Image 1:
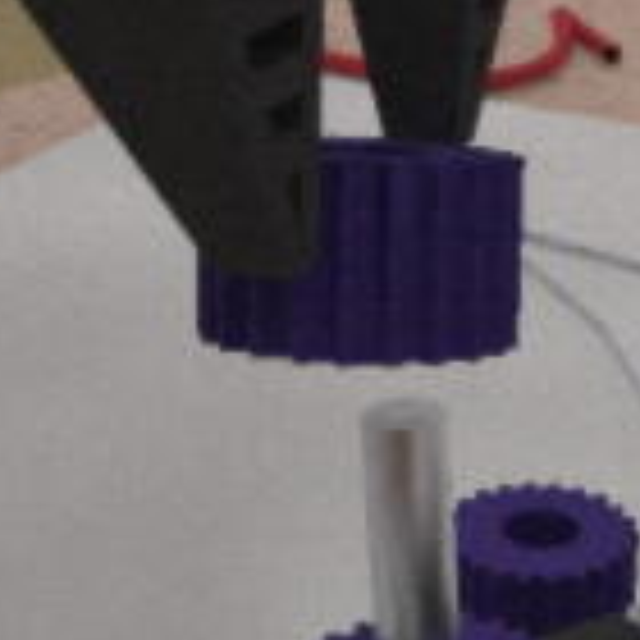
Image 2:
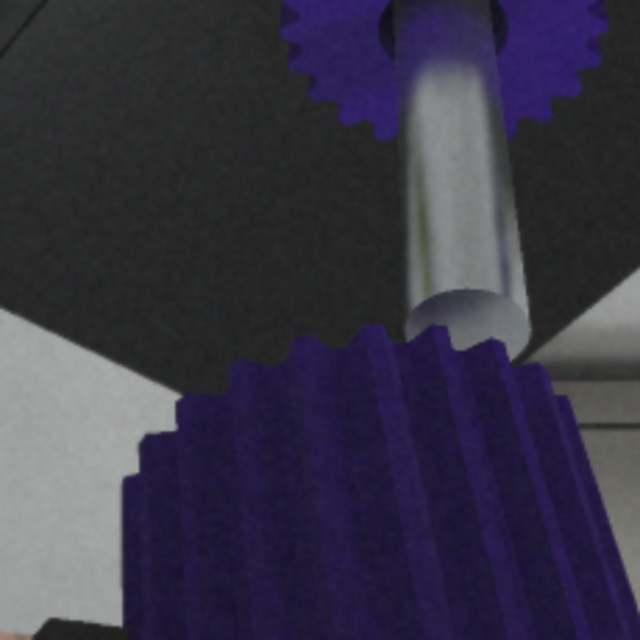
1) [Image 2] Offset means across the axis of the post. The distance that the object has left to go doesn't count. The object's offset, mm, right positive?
-7 mm

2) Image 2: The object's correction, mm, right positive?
7 mm

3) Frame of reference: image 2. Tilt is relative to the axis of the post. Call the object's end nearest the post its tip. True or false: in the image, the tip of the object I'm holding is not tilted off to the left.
False

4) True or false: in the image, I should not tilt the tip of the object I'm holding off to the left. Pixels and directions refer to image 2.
True

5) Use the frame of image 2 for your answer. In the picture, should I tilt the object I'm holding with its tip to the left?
No
